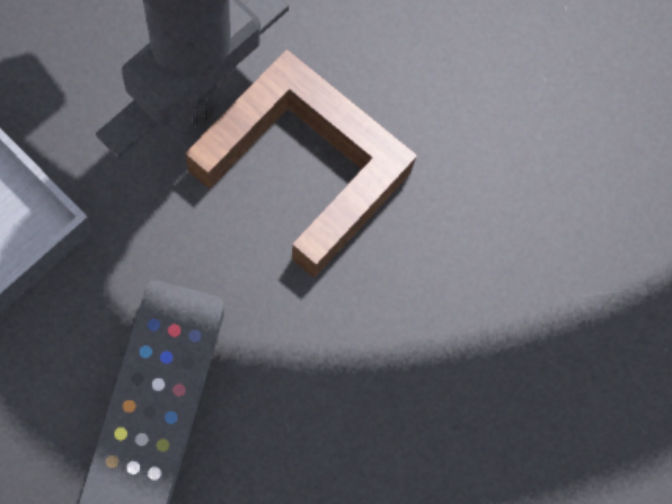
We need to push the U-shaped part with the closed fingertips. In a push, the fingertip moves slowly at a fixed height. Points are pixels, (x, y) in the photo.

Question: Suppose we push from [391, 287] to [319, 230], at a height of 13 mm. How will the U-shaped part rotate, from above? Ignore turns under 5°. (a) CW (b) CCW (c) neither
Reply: a
